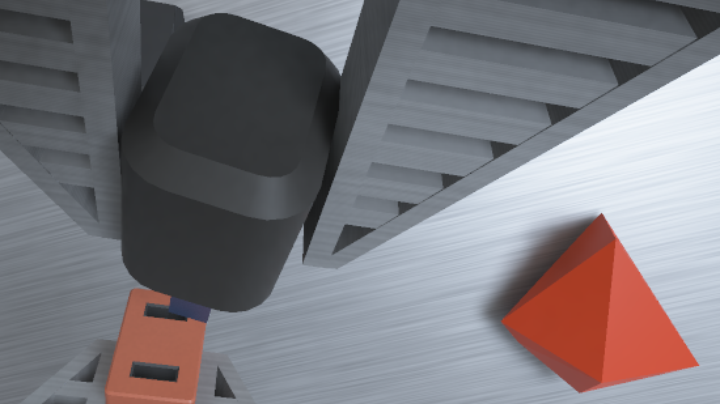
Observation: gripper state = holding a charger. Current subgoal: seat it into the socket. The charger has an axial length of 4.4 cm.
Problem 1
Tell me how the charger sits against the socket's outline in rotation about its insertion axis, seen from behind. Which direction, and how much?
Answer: Clockwise, 8.8 degrees
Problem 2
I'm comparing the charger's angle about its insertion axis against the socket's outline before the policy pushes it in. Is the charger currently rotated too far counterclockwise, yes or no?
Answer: No.
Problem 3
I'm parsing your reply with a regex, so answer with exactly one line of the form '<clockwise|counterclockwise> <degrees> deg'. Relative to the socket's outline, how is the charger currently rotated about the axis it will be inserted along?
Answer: clockwise 8.8 deg
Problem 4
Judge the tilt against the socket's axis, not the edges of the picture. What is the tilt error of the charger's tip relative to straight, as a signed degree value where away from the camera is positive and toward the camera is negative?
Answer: +12.6°
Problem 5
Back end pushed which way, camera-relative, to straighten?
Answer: Away from the camera.
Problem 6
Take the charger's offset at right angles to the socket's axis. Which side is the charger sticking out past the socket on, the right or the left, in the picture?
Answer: right
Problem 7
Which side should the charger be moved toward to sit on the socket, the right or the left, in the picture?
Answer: left
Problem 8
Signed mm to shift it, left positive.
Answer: 6 mm
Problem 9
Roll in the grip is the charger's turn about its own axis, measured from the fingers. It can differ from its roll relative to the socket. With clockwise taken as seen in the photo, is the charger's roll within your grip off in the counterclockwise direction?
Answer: No
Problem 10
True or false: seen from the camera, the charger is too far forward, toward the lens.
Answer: False
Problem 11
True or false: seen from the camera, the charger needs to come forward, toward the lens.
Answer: True
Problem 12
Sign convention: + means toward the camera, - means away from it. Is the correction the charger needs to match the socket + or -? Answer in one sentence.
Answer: The correction is +.
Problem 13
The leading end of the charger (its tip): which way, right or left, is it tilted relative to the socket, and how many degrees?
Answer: Left, 2.6°
